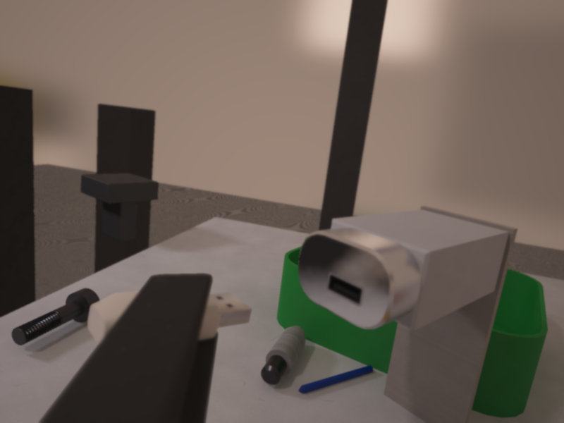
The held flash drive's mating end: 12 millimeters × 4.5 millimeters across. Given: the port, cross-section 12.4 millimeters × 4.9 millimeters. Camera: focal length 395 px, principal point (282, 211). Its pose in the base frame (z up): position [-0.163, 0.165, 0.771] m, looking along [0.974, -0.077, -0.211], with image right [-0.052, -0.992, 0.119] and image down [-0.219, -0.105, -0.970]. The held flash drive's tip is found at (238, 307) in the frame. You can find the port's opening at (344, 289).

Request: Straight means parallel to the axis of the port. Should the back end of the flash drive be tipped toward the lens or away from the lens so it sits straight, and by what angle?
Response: Away from the lens, 4°
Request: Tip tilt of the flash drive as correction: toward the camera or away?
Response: As correction, the tip should be tilted 4° toward the camera.
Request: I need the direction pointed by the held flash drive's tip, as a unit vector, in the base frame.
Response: [0.62, -0.77, -0.13]
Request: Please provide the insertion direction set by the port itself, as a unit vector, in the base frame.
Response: [0.63, -0.78, 0.00]
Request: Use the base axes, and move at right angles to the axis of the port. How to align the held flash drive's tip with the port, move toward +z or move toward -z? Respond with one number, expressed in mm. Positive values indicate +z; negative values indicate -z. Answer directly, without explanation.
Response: 8
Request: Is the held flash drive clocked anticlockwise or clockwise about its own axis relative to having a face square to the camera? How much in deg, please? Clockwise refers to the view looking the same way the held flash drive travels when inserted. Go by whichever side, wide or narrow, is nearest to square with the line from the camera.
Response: clockwise, 28 degrees
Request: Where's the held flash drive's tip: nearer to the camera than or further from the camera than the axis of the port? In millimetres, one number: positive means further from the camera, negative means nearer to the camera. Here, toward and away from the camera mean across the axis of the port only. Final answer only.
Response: 20
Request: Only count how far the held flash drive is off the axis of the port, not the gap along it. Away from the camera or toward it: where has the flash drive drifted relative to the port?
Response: Away from it
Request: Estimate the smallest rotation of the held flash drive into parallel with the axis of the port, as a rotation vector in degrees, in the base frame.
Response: [-6, -5, 0]
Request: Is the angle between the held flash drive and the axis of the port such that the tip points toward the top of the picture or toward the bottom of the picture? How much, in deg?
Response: down, 6 degrees
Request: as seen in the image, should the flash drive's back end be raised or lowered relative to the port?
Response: it should be lowered.
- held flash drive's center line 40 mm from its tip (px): (98, 324)
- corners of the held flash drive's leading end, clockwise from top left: (228, 292), (252, 308), (249, 323), (225, 305)
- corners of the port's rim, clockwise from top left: (330, 274), (362, 289), (359, 304), (328, 288)
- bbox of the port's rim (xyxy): [328, 274, 362, 304]
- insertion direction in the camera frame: [0.74, -0.05, 0.67]
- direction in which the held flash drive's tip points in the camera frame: [0.72, 0.07, 0.69]
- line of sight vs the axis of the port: 41 degrees
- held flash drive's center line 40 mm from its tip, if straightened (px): (96, 344)
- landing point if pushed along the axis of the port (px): (299, 290)
